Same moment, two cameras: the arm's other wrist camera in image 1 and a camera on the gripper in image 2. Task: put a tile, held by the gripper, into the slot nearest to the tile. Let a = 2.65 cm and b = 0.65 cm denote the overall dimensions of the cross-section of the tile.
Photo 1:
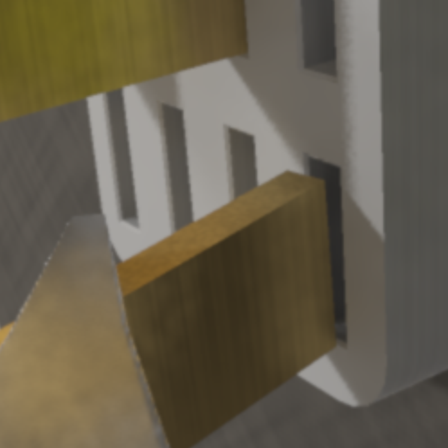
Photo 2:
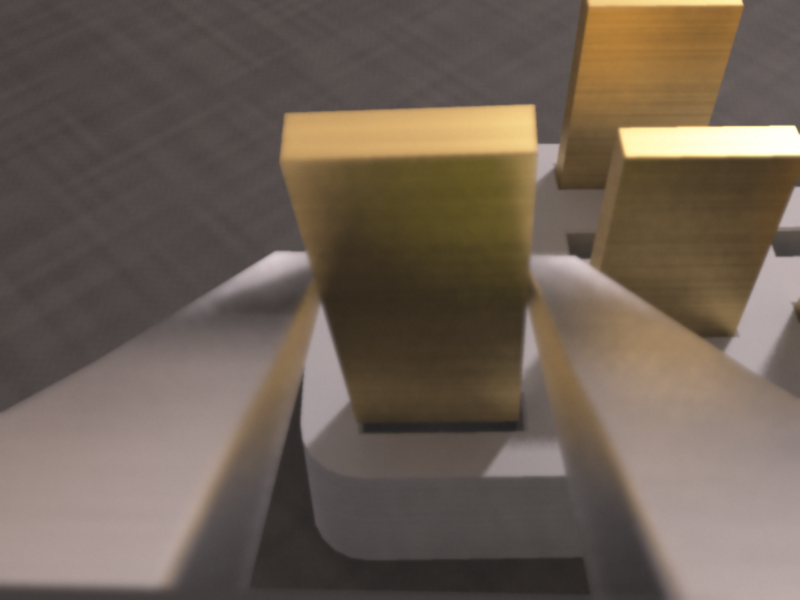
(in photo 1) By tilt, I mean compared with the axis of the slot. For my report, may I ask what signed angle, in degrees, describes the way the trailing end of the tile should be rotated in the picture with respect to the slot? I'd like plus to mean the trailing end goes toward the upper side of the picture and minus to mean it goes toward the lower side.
+9°

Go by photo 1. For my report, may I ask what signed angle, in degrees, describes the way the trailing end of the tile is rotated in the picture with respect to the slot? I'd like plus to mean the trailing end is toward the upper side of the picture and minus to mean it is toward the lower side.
-9°

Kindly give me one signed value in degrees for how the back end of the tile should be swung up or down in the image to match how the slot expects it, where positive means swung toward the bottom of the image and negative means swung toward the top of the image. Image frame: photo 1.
-9°

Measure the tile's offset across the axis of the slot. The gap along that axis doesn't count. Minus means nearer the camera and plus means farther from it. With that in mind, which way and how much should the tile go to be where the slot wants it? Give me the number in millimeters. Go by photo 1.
-1.1 mm

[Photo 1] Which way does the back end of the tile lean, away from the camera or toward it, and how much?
Toward the camera, 7 degrees.

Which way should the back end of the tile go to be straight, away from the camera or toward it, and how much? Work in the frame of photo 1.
Away from the camera, 7 degrees.

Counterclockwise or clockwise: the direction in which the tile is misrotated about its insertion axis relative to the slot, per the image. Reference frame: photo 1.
clockwise

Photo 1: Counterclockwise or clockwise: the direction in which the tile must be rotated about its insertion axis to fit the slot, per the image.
counterclockwise
